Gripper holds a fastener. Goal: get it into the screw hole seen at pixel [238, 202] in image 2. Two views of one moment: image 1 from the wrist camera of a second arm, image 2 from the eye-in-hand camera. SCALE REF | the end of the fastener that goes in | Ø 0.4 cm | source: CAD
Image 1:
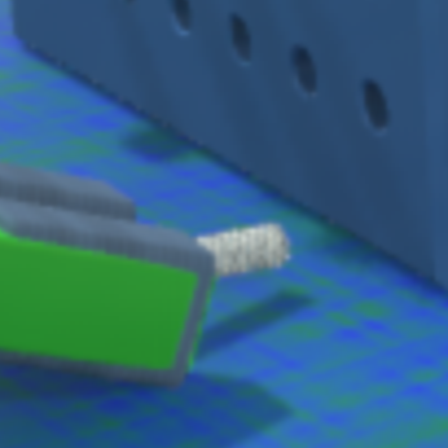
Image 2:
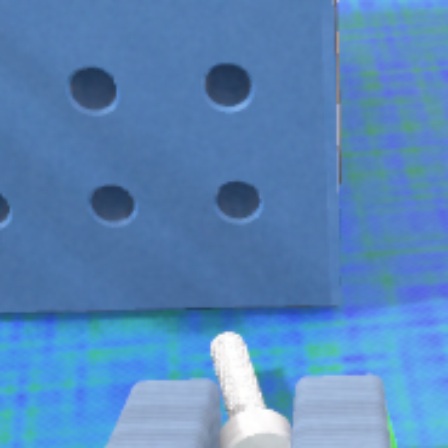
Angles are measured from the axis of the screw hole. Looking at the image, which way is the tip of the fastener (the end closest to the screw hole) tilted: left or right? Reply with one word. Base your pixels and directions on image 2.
left
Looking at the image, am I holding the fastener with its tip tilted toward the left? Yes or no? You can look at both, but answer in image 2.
Yes
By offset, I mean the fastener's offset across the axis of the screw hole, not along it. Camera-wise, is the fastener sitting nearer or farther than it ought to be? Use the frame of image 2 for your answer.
farther
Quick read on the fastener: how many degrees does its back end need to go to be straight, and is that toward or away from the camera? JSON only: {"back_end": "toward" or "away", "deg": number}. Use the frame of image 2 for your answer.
{"back_end": "away", "deg": 10}
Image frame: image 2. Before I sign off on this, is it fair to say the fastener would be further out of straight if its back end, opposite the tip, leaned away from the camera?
No
